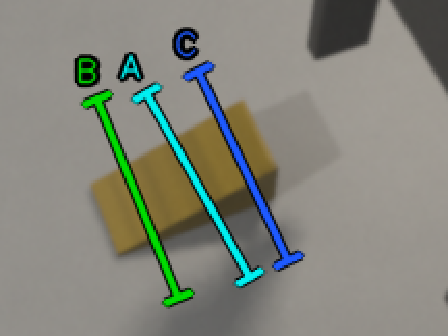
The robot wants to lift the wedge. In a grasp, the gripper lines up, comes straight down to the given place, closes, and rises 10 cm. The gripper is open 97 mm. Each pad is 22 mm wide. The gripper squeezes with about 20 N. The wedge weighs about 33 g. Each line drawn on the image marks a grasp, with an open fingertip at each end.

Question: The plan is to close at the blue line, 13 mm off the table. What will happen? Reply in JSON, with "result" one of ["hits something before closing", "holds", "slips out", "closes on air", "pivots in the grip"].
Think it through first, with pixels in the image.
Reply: Open fingertips: (198, 71) and (288, 260)
Way in: clear.
The fingers overlap it by 14 mm from their tips.
Width at the pads: 34 mm
Once gripped, the pads press on it head-on.
Weight: about 33 g
Center of mass: (202, 175), 19 mm horizontally from the middle of where it's gripped
The pads can hold that.
Answer: {"result": "holds"}
